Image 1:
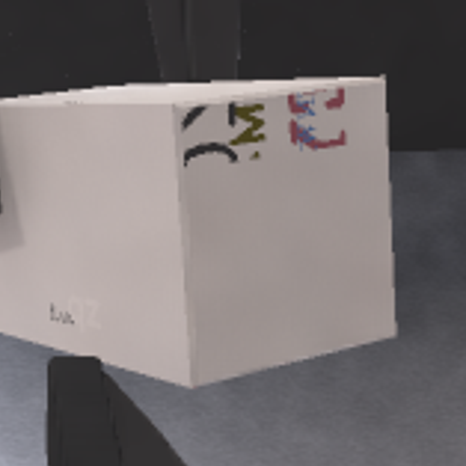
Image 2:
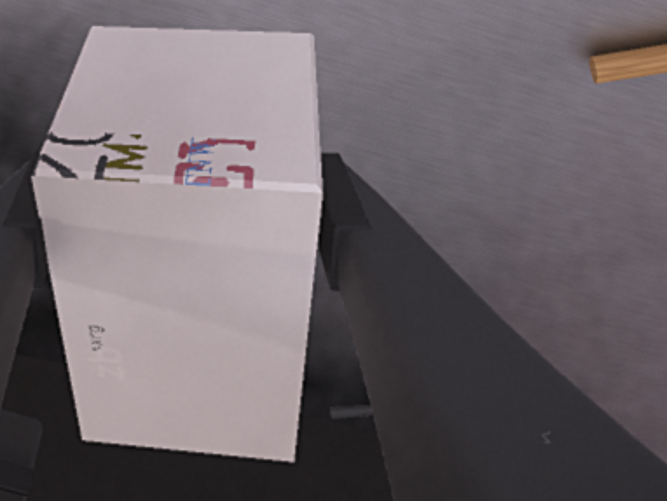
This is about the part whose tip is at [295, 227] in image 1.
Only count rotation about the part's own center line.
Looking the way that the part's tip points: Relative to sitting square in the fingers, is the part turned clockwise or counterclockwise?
Clockwise

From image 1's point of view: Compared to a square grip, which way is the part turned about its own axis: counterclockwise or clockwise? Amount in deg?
6° counterclockwise

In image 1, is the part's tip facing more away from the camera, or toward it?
Toward

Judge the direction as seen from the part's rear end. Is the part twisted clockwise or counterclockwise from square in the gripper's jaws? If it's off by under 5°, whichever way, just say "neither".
Clockwise

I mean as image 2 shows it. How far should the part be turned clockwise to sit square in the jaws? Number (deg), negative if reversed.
-6
